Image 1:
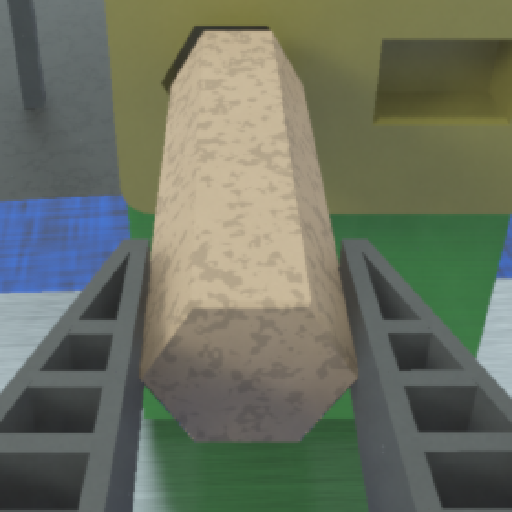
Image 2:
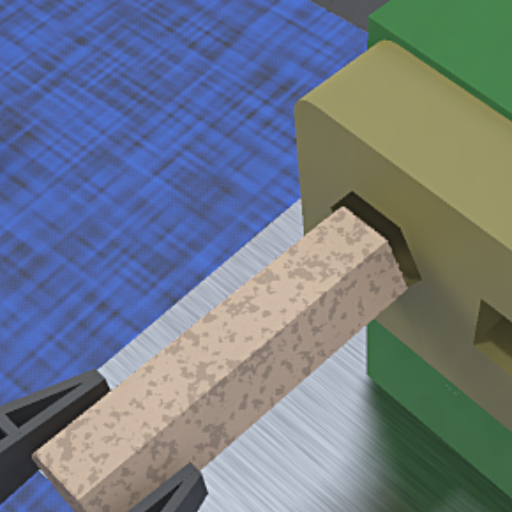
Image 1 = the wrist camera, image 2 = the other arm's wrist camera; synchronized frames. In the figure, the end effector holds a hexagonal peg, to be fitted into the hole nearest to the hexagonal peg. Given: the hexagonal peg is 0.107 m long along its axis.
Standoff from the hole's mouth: 5.7 mm
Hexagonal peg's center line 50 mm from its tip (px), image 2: (238, 359)
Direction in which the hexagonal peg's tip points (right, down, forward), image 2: [0.69, -0.60, 0.40]
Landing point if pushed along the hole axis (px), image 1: (236, 75)
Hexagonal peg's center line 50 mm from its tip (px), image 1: (241, 184)
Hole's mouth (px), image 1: (230, 83)
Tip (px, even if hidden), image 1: (237, 84)
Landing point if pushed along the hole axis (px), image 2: (379, 241)

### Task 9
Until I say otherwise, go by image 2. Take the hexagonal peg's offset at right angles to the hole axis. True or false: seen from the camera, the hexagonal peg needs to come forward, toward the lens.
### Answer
False
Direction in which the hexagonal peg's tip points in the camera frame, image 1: [-0.01, -0.55, 0.83]
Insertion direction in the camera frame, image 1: [-0.01, -0.55, 0.83]
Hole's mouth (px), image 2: (375, 242)
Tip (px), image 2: (365, 252)
